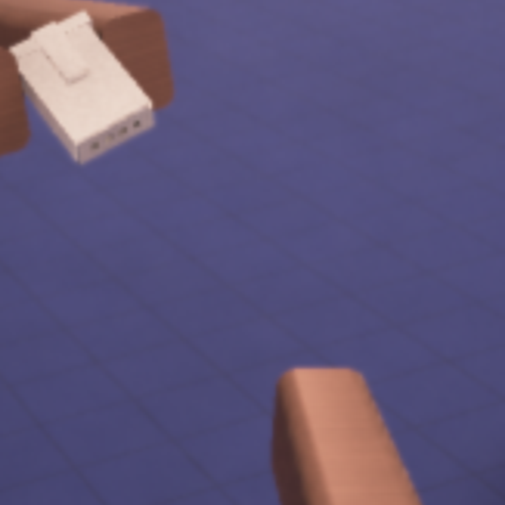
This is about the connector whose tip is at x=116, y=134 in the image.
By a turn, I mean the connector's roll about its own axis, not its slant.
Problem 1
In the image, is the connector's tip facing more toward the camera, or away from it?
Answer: Toward

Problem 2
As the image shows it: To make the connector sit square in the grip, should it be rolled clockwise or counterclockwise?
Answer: Clockwise

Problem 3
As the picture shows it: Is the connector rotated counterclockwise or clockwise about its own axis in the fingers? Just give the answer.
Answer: Counterclockwise

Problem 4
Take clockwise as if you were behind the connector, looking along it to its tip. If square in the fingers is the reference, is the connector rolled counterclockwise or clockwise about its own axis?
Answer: Clockwise
